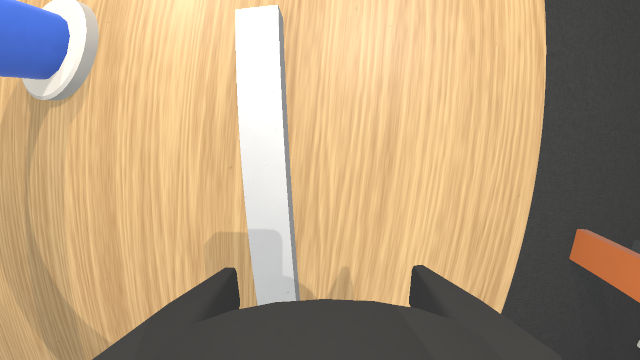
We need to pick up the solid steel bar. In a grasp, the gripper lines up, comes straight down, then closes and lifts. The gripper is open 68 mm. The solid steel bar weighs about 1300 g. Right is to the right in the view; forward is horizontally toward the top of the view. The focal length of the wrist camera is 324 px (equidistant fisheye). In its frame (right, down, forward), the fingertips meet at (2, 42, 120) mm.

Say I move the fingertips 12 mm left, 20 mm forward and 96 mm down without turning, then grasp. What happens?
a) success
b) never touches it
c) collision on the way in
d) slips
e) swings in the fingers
c
